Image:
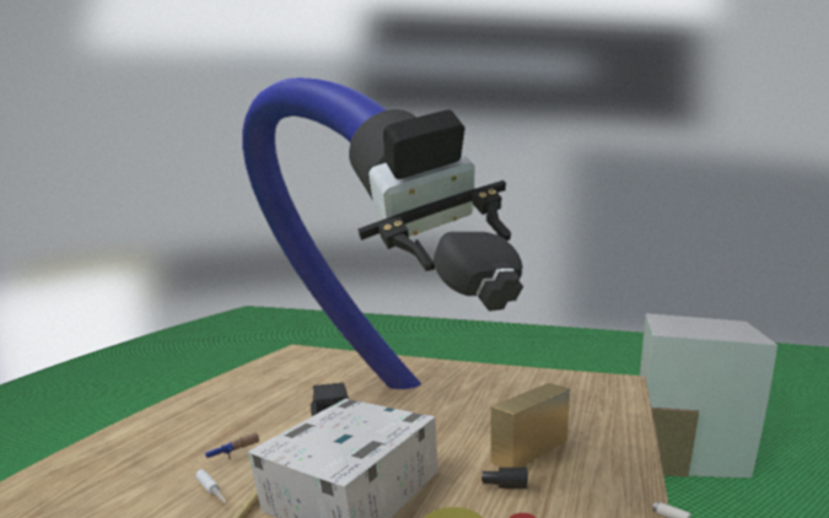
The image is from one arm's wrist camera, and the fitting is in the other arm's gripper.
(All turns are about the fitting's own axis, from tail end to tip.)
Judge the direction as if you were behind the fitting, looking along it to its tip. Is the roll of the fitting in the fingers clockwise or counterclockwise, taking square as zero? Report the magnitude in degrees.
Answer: 23° counterclockwise
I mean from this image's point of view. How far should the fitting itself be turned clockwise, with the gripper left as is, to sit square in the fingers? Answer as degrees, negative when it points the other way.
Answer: -23
